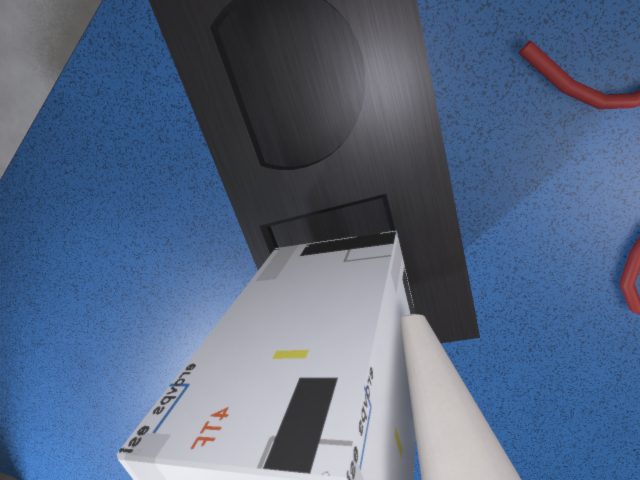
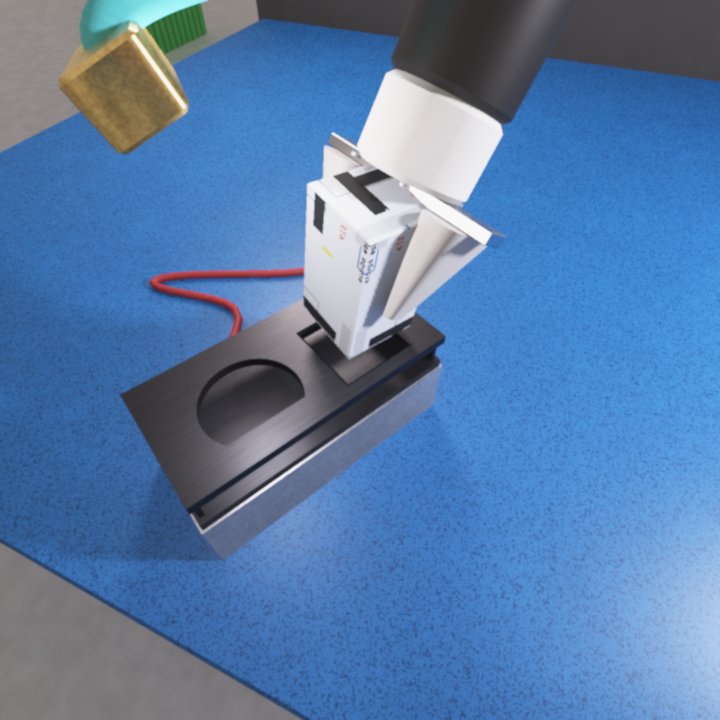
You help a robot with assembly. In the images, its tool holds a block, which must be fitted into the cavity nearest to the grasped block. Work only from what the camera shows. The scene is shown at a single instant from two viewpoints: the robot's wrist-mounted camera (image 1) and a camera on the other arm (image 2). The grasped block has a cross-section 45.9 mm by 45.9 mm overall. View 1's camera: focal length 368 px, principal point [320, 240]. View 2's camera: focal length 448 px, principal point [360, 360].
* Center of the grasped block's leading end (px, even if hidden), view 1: [348, 292]
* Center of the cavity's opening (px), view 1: [338, 268]
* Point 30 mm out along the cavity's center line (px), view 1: [328, 309]
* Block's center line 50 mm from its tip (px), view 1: [311, 401]
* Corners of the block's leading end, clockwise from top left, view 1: [278, 248], [395, 231], [418, 335], [312, 339]
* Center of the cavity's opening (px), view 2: [354, 337]
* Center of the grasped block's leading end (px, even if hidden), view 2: [356, 316]
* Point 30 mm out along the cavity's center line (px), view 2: [354, 301]
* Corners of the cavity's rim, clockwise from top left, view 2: [300, 333], [360, 299], [410, 342], [348, 382]
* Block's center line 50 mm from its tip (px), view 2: [368, 252]
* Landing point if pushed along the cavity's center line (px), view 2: [356, 330]
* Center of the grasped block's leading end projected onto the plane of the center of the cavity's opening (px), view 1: [351, 276]

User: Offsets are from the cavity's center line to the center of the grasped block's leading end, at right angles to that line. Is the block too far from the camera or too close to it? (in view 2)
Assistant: Too far from the camera, by 6.1 mm.

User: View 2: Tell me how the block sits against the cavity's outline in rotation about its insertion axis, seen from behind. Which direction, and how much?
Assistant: Clockwise, 1.5 degrees

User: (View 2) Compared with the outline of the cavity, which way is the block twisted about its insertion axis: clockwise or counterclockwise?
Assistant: It's twisted clockwise.

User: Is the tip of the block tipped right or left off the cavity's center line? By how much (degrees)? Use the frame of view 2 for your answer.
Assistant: Left, 7.2°

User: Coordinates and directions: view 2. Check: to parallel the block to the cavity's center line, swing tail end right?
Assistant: No

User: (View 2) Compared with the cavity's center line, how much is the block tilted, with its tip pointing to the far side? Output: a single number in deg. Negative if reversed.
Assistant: 4.4

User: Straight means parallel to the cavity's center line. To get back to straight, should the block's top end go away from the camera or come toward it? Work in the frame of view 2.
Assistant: Away

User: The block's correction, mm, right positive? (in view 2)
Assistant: -1.2 mm
